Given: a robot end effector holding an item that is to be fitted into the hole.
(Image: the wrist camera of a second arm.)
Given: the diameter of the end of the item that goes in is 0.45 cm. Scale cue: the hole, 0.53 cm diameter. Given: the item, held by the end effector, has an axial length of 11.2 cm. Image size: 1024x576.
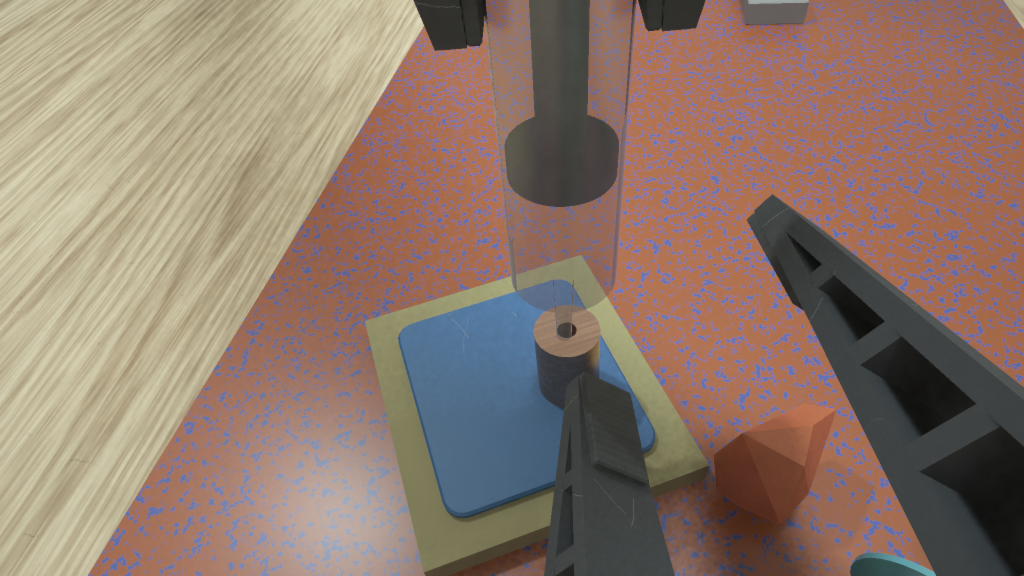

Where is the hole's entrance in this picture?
(566, 330)
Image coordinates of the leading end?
(564, 335)
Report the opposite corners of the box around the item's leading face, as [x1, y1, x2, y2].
[556, 329, 571, 341]
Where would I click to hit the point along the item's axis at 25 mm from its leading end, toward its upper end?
(563, 261)
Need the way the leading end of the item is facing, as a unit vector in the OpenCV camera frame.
[0.07, 0.68, 0.73]
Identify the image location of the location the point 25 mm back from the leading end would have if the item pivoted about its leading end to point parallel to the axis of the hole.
(560, 261)
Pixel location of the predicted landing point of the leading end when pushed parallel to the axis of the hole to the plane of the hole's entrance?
(565, 365)
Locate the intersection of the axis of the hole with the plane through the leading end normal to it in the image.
(565, 299)
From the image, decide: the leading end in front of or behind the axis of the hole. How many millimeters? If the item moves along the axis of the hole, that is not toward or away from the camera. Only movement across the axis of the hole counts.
11.4 mm in front
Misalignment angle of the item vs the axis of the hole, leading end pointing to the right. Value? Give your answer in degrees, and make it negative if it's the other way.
-1
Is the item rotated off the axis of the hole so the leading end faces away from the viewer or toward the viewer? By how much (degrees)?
0°
